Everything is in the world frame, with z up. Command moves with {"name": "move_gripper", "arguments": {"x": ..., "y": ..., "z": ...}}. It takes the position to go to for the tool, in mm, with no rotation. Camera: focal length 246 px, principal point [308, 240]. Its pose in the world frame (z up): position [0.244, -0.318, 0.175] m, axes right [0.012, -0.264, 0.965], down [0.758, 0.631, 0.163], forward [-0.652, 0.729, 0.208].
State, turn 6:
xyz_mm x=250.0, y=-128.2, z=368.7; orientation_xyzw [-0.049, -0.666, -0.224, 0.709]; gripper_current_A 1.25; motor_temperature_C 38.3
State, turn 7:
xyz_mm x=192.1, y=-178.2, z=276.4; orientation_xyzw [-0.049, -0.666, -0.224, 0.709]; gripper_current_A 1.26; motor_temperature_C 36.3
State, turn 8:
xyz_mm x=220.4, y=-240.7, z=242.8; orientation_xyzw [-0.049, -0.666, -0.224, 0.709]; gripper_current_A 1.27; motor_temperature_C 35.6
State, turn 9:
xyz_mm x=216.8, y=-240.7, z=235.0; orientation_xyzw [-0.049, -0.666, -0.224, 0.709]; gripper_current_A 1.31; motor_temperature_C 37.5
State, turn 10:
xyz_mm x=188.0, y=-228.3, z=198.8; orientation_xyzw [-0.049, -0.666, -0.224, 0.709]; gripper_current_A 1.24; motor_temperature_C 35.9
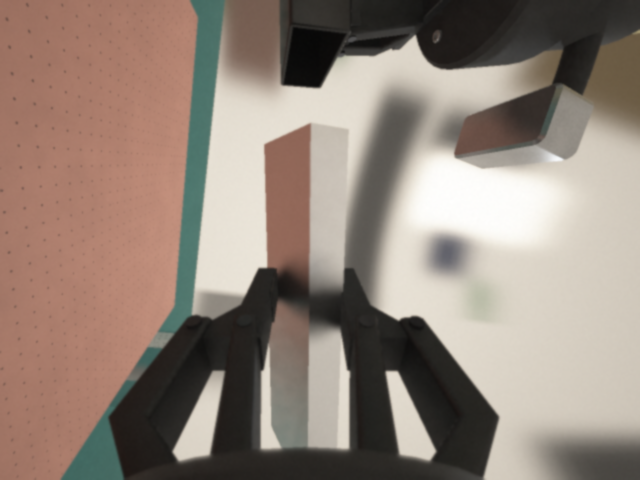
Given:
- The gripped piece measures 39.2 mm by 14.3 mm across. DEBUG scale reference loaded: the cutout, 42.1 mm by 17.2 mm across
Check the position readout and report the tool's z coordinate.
198.8

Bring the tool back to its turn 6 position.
{"name": "move_gripper", "arguments": {"x": 250.0, "y": -128.2, "z": 368.7}}
